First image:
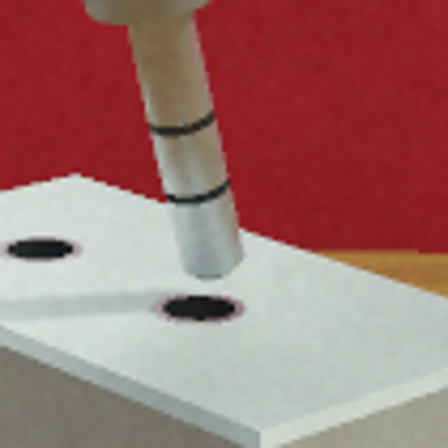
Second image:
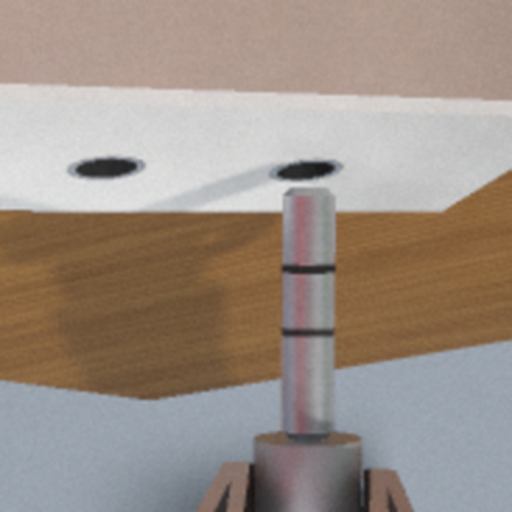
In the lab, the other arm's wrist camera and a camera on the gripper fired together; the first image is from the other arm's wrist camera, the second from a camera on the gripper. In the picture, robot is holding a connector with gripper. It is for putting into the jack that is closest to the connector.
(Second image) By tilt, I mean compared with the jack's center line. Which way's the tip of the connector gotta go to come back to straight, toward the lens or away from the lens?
Away

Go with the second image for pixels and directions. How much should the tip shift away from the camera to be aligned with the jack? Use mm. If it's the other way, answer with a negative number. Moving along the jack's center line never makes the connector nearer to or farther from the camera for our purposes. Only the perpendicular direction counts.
3

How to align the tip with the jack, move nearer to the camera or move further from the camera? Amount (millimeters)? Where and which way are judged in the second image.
3 mm further

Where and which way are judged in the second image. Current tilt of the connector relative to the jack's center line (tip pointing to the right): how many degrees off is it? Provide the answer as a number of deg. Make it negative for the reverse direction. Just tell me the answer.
6.0

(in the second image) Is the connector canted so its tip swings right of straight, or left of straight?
Right
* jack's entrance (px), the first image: [198, 308]
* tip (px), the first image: [214, 269]
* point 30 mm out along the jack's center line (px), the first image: [201, 10]
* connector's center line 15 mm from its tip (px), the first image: [185, 135]
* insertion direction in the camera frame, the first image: [-0.02, 0.98, 0.21]
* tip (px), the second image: [308, 187]
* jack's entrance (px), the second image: [306, 170]
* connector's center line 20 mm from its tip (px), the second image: [308, 356]
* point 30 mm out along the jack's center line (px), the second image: [330, 415]
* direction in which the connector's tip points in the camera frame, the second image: [0.00, -0.99, -0.17]
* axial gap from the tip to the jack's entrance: 3 mm
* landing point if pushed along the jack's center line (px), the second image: [306, 162]
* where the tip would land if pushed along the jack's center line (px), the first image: [214, 298]

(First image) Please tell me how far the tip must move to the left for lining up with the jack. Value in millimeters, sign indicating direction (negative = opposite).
2

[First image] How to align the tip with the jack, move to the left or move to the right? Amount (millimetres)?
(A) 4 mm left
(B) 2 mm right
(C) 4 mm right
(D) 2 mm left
D
